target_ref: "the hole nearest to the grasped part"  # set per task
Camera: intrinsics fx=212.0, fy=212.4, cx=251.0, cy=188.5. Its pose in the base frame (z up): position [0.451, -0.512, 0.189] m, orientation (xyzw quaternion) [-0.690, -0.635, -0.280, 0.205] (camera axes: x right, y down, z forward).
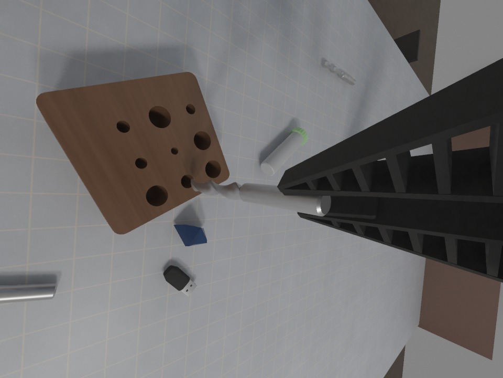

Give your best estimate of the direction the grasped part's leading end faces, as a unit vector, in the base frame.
[-0.01, -0.05, -1.00]
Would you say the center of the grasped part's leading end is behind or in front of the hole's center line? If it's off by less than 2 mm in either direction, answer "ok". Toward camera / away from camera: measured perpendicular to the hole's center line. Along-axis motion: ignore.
ok
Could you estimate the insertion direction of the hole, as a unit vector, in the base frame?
[0.00, 0.00, -1.00]
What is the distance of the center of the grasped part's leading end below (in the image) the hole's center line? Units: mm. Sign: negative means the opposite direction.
2.1
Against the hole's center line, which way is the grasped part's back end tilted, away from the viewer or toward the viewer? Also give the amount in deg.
3° away
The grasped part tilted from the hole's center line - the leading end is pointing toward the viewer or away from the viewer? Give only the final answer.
Toward
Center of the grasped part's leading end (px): x=194, y=185
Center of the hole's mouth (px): x=187, y=181
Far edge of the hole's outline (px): x=194, y=182
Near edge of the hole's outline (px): x=181, y=180
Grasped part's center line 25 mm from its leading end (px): x=214, y=187
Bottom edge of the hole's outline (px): x=186, y=188
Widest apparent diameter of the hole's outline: 14 px
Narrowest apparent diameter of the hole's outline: 13 px
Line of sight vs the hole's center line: 24°
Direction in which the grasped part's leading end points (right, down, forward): [-0.68, -0.08, 0.73]
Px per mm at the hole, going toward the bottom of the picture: 1.4
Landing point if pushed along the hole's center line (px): x=188, y=184
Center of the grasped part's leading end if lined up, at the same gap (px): x=193, y=182
